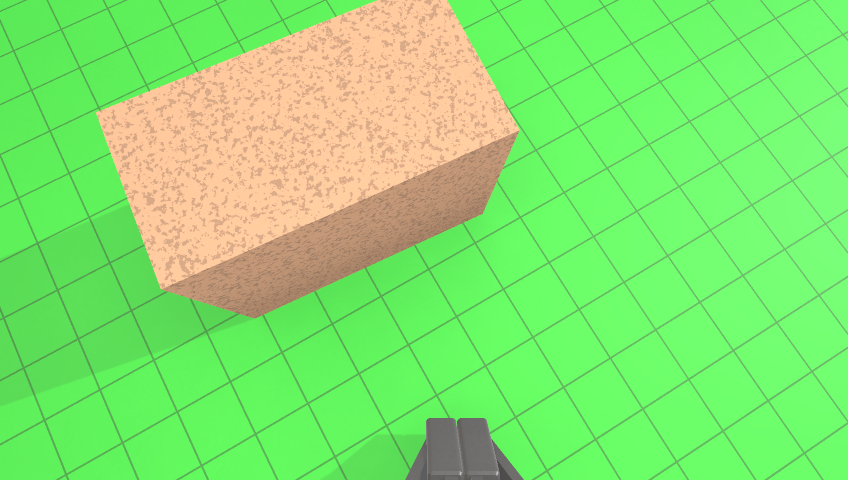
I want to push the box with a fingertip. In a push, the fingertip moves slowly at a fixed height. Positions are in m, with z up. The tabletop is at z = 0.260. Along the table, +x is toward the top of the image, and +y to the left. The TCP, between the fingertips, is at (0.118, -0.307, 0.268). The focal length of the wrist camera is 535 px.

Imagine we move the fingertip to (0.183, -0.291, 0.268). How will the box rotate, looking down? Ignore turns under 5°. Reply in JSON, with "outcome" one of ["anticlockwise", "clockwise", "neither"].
{"outcome": "anticlockwise"}

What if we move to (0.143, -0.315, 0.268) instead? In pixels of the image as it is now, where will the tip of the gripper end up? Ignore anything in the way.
(486, 338)
